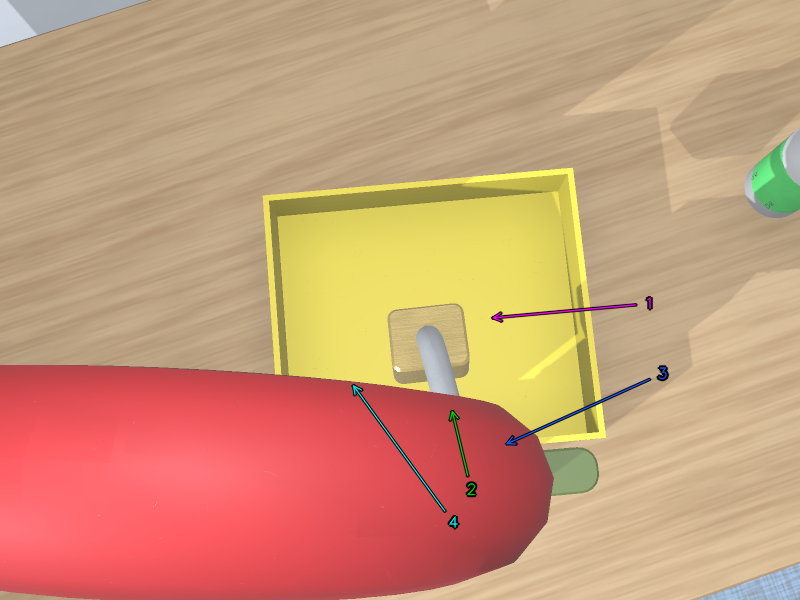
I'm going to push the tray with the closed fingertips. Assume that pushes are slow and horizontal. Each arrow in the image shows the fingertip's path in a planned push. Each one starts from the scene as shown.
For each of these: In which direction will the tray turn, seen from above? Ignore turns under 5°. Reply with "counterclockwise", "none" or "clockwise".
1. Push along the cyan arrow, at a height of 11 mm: clockwise
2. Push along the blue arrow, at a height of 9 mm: clockwise
